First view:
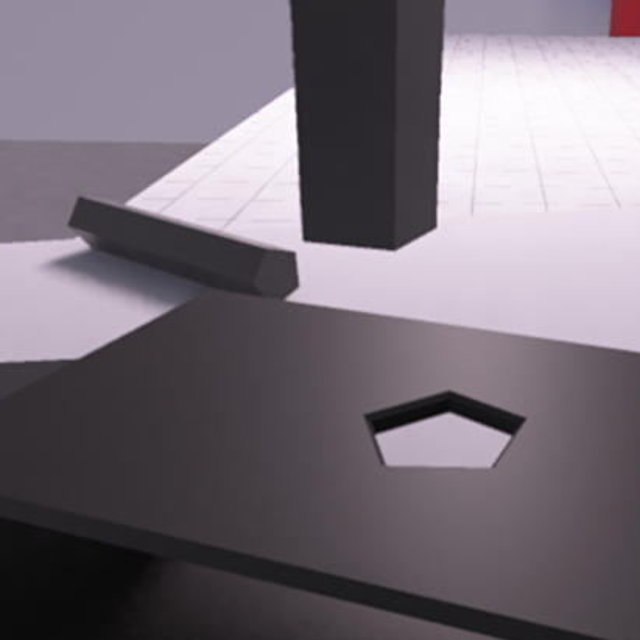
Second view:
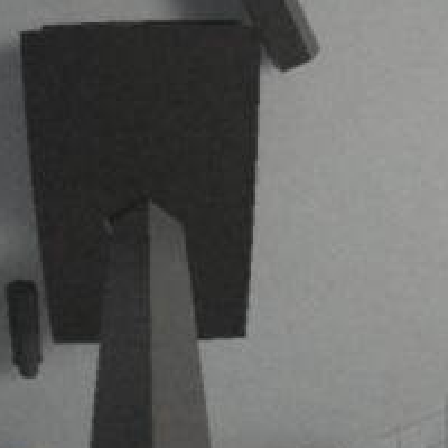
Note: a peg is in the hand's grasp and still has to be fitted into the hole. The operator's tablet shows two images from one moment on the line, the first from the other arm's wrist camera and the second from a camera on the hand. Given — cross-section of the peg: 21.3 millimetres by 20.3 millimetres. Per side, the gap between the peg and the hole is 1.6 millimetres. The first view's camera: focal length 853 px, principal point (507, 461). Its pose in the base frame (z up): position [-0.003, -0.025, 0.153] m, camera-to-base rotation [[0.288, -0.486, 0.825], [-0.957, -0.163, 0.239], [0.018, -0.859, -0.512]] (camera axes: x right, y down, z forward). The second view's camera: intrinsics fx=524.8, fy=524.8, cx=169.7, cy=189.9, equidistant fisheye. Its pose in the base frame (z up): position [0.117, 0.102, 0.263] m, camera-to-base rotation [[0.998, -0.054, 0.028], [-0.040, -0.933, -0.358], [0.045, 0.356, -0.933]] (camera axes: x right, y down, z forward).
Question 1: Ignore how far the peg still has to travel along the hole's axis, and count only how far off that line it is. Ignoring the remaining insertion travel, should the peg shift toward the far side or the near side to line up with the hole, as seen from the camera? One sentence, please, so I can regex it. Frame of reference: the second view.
It should shift toward the far side.

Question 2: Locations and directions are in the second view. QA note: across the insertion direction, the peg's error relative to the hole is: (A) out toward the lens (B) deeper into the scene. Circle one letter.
A

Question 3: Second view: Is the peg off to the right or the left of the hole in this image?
The right

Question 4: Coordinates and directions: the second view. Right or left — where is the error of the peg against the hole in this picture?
Right

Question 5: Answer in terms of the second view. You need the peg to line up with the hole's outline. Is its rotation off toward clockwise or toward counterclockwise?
It's off toward clockwise.

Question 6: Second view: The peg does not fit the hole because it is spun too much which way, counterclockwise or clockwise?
clockwise

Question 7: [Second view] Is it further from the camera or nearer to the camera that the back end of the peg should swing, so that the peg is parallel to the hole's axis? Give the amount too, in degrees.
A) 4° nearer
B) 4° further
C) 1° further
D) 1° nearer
A

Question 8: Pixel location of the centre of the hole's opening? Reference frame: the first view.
(443, 429)

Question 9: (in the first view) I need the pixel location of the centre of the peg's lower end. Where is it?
(363, 228)

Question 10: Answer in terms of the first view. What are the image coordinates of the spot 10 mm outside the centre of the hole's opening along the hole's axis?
(442, 372)

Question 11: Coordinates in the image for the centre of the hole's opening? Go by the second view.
(141, 229)

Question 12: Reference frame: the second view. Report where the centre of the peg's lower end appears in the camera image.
(147, 232)

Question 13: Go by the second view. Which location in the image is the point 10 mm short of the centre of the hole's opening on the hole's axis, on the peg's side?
(140, 241)

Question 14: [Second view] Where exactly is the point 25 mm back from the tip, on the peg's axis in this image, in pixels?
(147, 278)

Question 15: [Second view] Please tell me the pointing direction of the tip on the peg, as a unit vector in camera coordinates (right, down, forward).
[-0.04, -0.42, 0.91]

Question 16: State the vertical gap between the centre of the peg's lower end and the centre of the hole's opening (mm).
30.5

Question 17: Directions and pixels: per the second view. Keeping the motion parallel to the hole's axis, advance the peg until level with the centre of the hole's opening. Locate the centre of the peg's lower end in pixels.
(146, 196)

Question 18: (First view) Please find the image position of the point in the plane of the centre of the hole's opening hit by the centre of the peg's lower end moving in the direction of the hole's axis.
(375, 409)

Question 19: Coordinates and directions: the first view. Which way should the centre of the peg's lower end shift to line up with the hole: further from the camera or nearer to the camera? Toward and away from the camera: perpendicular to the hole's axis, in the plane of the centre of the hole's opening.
nearer

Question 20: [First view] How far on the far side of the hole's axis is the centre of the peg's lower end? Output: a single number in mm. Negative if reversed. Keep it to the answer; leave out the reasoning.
8.0
